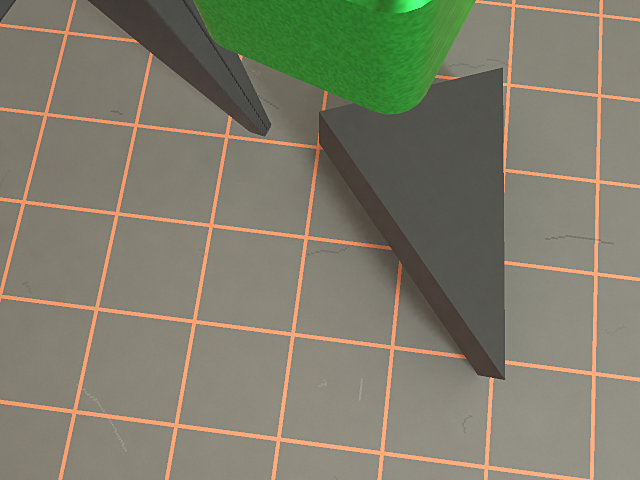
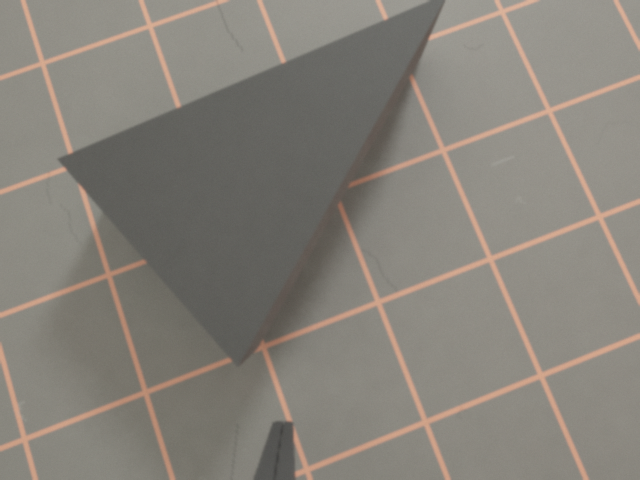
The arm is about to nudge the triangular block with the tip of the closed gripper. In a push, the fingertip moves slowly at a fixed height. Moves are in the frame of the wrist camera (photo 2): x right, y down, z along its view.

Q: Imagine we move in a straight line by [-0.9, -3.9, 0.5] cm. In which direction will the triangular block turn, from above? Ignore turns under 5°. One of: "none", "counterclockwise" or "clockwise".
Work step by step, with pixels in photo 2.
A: The push goes from [283, 429] to [254, 280].
In photo 2, it goes mostly up.
The center of mass is at [260, 181]. Projected to the push's height, it's at [262, 185].
The push's line passes left of the center of mass.
Pushing up, left of the center of mass, turns it clockwise.
Answer: clockwise
